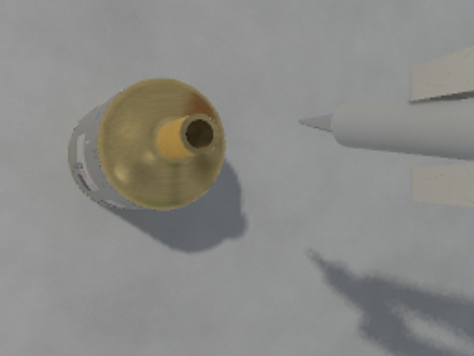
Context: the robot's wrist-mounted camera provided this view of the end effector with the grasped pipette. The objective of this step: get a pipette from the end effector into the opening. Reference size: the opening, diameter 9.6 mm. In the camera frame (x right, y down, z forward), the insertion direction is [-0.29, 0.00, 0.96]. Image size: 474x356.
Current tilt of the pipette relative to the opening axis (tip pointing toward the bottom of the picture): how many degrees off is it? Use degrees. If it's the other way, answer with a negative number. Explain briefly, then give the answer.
Tip at (300, 121)
50 mm back along its center line: (406, 127)
If it were straight, that would be at (405, 97)
The difference has a component of 28.8 px toward the bottom of the picture
At about 4.66 px/mm, that's 28.8 / 4.66 = 6.2 mm
Its tail end leans asin(6.2 / 50) = 7° that way, so its tip points toward the top of the picture
Final answer: -7
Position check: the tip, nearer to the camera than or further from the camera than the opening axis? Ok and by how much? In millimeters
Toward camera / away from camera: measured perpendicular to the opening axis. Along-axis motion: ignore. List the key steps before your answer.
Tip at (300, 121), opening at (199, 134)
Gap along the axis ≈ 44.6 mm
Pushed straight in, it lands at (240, 135)
Its miss has a component of 39.5 px further from the camera
Scale that way ≈ 2.83 px/mm
Offset = 39.5 / 2.83 = 14.0 mm
Final answer: Further, 14.0 mm
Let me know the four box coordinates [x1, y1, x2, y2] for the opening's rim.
[185, 119, 213, 148]
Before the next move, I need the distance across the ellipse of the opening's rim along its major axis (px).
29 px
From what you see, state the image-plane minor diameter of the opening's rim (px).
27 px
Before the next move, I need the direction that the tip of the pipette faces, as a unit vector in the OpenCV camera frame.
[-0.30, -0.12, 0.95]
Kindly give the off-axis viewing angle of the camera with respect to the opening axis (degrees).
19°
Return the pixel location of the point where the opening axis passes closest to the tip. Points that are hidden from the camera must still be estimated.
(252, 119)
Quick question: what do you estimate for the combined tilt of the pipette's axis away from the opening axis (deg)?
7°
